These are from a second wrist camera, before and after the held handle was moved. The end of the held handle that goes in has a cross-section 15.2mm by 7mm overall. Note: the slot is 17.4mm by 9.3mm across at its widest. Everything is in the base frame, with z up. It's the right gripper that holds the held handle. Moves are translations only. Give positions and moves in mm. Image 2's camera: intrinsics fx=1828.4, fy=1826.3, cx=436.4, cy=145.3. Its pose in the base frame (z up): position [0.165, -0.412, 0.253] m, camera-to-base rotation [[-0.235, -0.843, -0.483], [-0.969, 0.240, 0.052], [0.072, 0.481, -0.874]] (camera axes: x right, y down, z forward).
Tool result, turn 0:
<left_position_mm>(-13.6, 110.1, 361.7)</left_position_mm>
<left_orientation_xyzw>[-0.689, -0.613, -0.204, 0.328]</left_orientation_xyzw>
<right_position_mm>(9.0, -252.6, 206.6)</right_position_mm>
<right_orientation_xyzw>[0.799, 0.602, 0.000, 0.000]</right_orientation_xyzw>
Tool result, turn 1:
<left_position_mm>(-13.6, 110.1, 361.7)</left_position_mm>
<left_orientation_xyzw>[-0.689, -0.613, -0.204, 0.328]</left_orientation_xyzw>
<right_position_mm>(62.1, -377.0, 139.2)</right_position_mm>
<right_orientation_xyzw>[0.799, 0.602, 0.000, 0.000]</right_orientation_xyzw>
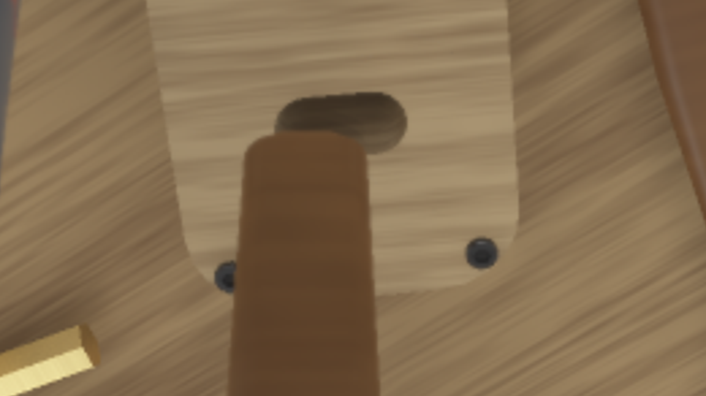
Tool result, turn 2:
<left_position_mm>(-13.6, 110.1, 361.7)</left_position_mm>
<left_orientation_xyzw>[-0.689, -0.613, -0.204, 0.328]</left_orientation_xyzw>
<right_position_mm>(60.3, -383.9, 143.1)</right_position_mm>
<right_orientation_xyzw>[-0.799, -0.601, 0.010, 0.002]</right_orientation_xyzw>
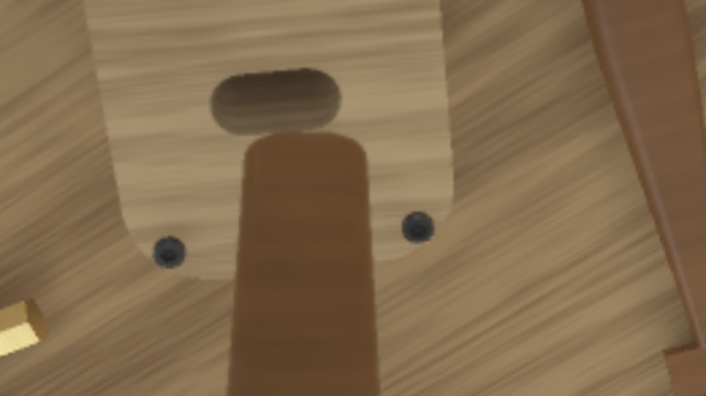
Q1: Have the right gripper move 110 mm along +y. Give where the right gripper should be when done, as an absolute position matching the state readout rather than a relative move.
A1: (60.3, -273.9, 143.1)
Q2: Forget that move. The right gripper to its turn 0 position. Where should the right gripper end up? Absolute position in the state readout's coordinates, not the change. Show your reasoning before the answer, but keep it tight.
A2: Now at (60.3, -383.9, 143.1)
Move by (-51.3, 131.3, 63.5)
x: 60.3 - 51.3 = 9.0
y: -383.9 + 131.3 = -252.6
z: 143.1 + 63.5 = 206.6
Answer: (9.0, -252.6, 206.6)
